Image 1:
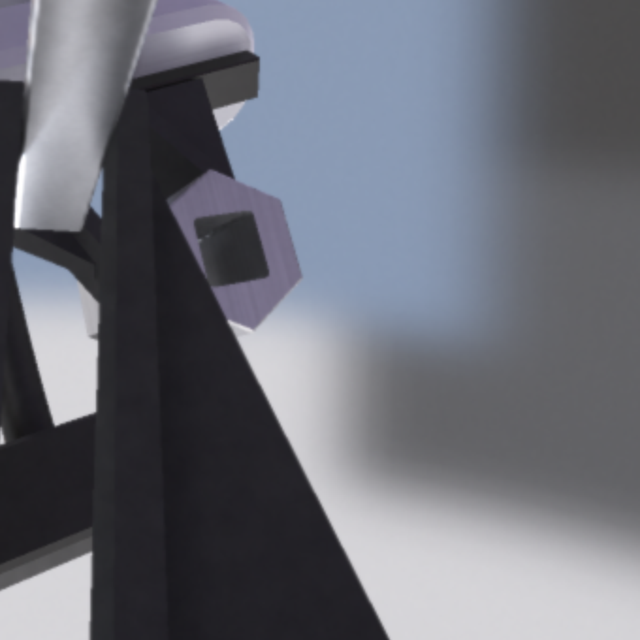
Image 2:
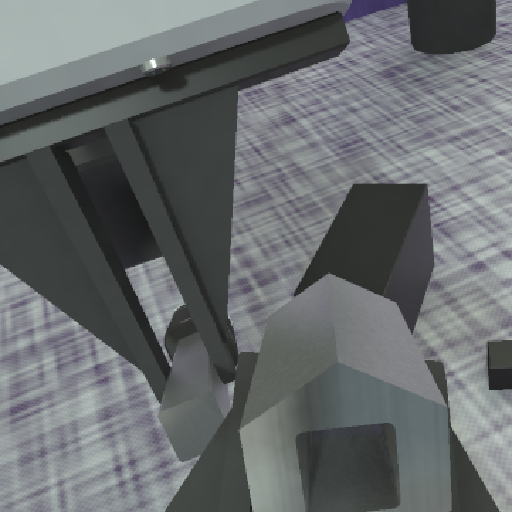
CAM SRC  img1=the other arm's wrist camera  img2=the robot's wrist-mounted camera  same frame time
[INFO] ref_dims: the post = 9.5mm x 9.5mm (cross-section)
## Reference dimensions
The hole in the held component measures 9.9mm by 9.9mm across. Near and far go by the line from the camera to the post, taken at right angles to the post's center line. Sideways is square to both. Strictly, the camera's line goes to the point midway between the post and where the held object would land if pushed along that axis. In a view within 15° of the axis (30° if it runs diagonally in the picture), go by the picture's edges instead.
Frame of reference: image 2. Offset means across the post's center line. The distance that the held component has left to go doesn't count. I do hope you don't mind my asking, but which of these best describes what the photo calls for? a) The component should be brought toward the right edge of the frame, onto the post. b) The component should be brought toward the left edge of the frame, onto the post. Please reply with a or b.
b
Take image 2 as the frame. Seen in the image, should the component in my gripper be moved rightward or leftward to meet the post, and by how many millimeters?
Leftward, 26 mm
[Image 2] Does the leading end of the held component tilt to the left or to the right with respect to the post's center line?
Right
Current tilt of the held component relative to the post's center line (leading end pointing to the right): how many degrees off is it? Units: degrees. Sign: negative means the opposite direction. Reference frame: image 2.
+11
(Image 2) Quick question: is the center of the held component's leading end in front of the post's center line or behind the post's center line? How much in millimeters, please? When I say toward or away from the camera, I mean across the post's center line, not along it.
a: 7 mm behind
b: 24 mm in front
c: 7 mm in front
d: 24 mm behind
c
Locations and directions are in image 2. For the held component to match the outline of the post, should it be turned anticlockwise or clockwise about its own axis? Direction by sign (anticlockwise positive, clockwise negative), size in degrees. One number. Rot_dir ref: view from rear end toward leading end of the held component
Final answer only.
+14
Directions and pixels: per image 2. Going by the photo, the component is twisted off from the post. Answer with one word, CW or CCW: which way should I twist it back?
CCW
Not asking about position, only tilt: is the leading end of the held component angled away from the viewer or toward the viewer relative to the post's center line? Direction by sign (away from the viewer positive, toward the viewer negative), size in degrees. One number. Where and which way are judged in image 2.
-4
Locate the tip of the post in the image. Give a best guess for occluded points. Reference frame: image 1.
[49, 196]
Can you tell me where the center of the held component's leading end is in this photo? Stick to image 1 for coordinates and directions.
[231, 247]
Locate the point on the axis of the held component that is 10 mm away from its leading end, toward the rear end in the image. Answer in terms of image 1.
[202, 261]
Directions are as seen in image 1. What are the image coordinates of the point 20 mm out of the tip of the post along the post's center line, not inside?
[41, 238]
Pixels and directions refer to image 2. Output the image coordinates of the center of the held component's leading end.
[336, 343]
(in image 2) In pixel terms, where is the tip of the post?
[196, 427]
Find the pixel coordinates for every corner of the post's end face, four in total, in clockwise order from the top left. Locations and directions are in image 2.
[156, 413], [211, 390], [234, 440], [180, 463]
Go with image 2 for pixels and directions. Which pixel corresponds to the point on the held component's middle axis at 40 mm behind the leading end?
[349, 465]
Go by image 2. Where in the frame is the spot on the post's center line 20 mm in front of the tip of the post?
[192, 475]
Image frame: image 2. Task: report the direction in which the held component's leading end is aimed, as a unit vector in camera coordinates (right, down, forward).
[-0.07, -0.33, 0.94]
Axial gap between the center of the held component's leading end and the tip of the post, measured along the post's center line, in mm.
3 mm
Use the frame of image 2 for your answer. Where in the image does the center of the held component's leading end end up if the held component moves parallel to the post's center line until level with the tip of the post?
[332, 339]
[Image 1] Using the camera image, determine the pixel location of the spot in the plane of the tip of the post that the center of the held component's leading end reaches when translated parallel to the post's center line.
[237, 241]
